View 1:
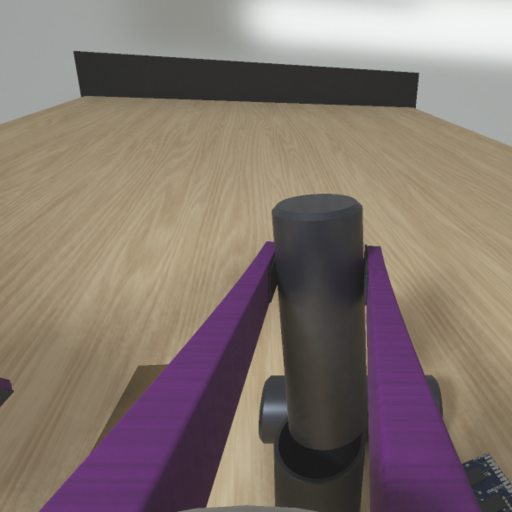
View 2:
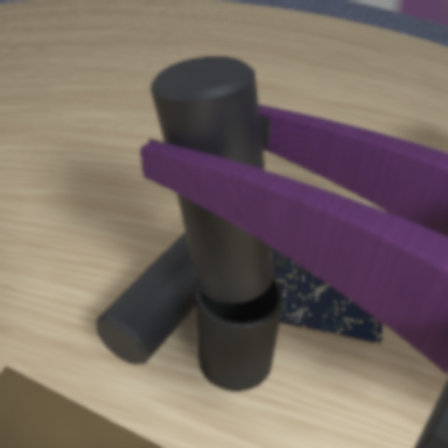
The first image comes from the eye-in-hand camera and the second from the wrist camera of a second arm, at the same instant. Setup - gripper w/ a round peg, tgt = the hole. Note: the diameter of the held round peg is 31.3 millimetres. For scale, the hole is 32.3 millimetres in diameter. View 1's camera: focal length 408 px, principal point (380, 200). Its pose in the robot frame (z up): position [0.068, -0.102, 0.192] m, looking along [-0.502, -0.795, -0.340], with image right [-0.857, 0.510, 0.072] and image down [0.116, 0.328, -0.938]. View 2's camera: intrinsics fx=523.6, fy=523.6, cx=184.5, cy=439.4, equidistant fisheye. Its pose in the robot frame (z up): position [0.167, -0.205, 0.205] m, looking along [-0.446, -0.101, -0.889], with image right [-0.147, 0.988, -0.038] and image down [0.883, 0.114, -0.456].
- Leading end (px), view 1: (328, 421)
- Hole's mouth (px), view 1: (320, 438)
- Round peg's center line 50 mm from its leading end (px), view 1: (322, 308)
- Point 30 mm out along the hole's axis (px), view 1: (322, 378)
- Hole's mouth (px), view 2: (240, 292)
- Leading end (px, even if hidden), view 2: (235, 277)
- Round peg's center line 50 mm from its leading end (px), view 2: (219, 178)
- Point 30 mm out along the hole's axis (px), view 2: (243, 237)
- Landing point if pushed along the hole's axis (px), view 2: (235, 284)
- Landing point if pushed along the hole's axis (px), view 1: (328, 429)

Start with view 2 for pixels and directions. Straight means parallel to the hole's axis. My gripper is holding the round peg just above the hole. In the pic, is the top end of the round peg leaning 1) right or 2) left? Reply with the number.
2

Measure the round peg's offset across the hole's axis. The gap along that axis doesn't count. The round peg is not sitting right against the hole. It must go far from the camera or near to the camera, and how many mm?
Near to the camera, by 4.6 mm.

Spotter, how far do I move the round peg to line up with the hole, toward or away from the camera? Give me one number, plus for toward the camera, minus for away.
+4.6 mm
